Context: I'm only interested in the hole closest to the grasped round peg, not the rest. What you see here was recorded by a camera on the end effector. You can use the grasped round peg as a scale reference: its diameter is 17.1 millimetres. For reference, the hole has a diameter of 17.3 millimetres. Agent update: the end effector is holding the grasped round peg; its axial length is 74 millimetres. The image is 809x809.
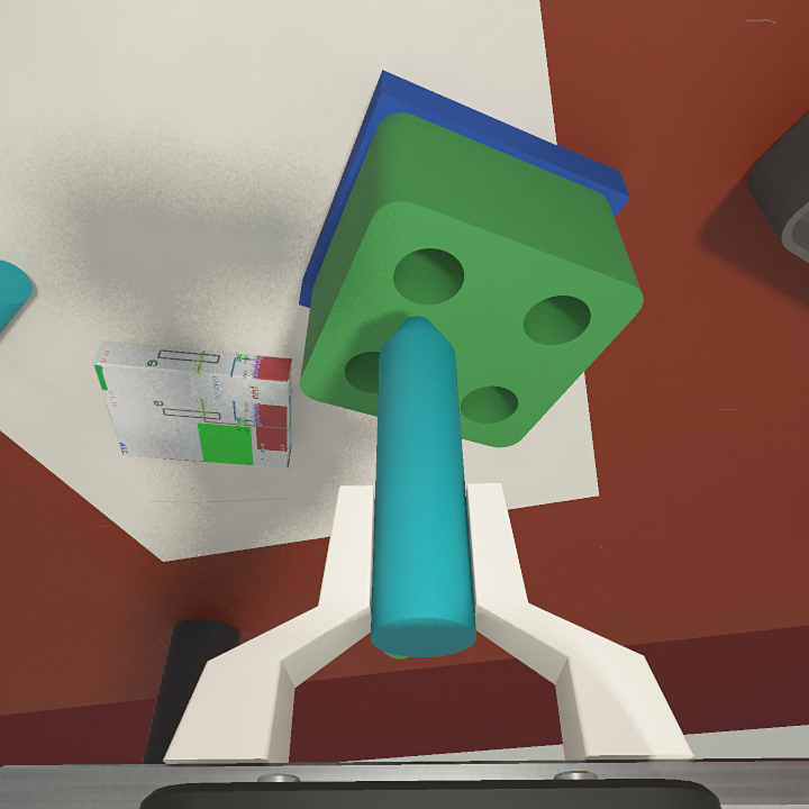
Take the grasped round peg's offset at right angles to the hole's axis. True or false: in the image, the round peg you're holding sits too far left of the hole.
True
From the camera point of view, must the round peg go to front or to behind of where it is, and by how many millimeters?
To front, 4 mm
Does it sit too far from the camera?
Yes.
